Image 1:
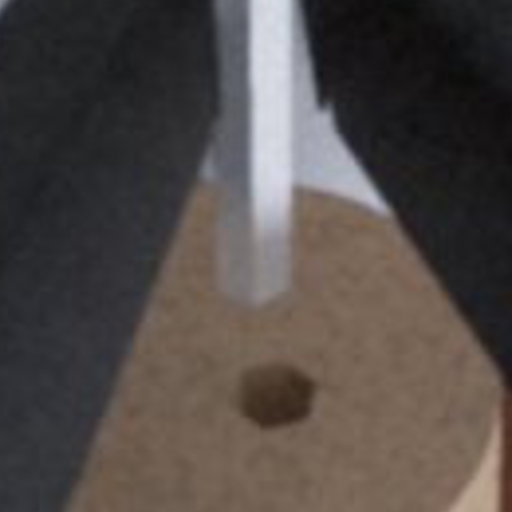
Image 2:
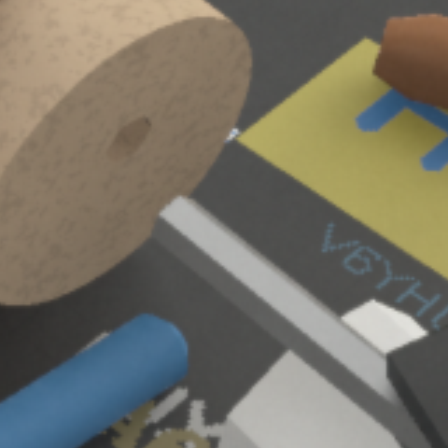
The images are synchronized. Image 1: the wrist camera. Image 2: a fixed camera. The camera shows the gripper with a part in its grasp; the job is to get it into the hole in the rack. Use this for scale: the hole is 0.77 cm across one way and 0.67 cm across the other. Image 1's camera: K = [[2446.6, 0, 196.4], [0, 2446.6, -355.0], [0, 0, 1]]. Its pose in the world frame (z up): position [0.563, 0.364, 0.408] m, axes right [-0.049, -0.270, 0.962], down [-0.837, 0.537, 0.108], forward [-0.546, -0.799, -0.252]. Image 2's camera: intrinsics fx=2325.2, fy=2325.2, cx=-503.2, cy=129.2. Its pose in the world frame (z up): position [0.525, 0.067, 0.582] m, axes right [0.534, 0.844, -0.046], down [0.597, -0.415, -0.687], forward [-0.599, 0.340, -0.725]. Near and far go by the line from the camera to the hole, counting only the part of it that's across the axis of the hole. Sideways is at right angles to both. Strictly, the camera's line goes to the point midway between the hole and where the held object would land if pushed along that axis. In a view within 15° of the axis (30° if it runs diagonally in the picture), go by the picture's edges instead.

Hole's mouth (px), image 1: (274, 394)
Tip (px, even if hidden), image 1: (251, 278)
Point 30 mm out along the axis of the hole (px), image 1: (262, 138)
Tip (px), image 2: (169, 215)
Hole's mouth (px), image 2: (128, 139)
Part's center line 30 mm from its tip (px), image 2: (361, 371)
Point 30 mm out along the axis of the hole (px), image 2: (309, 295)
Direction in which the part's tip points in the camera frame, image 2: [-0.55, -0.57, 0.62]
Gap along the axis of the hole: 10.6 mm
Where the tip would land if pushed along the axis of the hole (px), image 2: (108, 162)
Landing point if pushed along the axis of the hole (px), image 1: (256, 363)
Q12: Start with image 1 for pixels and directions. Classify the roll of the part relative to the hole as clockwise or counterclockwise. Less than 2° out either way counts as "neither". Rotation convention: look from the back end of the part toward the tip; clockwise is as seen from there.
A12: Counterclockwise
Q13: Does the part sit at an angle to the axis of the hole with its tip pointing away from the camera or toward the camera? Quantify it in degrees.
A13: Away, 1°
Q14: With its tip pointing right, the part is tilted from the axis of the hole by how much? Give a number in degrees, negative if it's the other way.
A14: -2
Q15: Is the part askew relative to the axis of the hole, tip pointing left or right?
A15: Left
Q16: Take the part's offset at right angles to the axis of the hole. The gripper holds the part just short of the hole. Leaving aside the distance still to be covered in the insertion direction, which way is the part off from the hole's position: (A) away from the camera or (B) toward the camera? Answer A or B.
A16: A
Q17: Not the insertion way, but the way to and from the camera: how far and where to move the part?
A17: 3.4 mm closer to the camera
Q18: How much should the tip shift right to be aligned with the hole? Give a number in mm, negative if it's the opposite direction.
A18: 1.4
